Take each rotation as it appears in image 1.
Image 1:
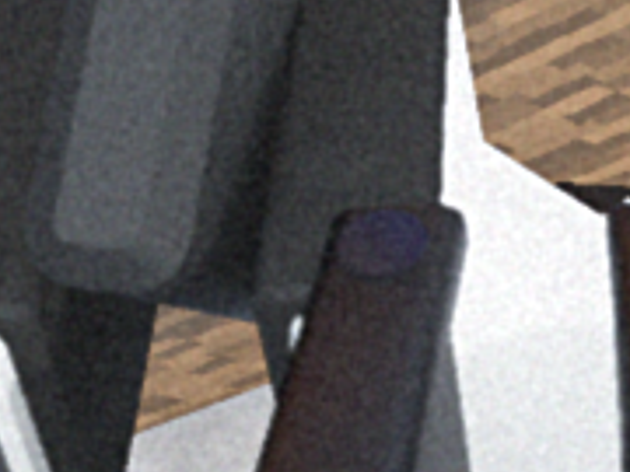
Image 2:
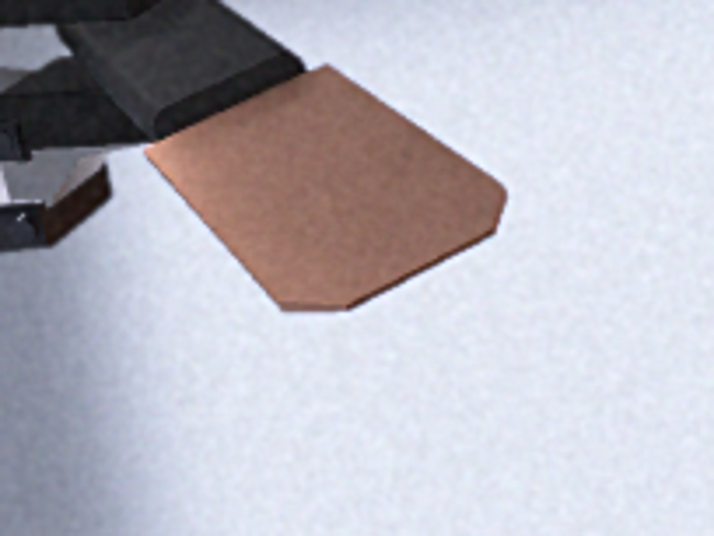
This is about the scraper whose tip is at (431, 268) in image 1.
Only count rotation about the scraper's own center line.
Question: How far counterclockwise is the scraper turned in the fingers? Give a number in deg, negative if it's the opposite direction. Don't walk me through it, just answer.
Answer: -11
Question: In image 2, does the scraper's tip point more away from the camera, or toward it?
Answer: toward
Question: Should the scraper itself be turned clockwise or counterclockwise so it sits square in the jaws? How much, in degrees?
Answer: counterclockwise, 11°
